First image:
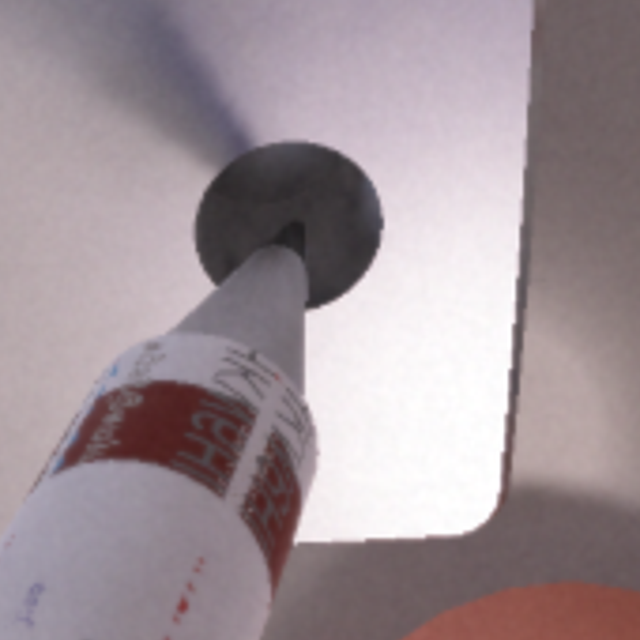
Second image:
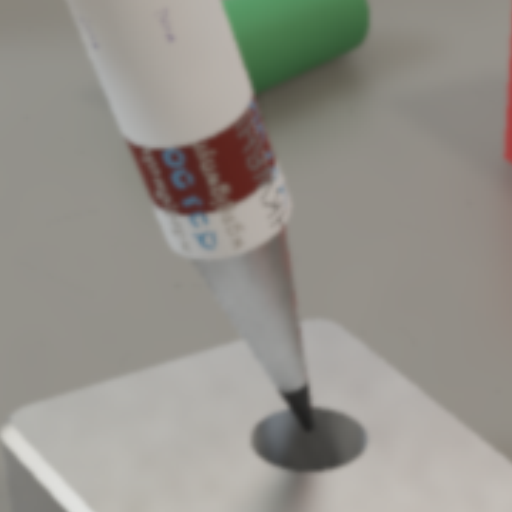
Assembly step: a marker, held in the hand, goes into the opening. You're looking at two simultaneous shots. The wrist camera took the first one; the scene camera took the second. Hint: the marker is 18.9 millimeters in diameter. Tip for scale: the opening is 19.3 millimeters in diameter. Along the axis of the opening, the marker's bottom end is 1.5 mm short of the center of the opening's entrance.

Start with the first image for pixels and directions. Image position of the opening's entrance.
[289, 229]
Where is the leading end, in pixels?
[296, 229]
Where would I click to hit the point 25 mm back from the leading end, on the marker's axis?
[245, 341]
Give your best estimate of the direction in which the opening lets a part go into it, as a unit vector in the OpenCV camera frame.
[0.03, -0.45, 0.89]
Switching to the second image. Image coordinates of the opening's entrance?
[309, 438]
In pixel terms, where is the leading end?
[309, 428]
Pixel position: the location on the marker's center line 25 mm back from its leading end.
[264, 310]
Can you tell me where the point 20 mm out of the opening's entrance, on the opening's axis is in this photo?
[307, 333]
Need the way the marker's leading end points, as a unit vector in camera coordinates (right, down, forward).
[0.17, 0.66, 0.73]
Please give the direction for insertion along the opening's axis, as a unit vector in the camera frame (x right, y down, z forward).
[-0.08, 0.78, 0.63]
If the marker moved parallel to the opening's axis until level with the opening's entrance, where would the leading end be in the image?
[309, 435]
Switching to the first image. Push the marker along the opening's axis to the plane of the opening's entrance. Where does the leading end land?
[294, 222]
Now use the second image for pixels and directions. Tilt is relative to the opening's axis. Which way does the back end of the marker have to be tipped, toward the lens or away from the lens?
Away from the lens
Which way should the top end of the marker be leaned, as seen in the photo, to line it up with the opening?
Right
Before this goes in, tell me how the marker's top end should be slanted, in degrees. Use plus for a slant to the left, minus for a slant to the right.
-15.5°
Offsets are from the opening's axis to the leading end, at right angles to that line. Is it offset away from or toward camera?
Away
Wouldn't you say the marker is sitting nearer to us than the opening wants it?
No
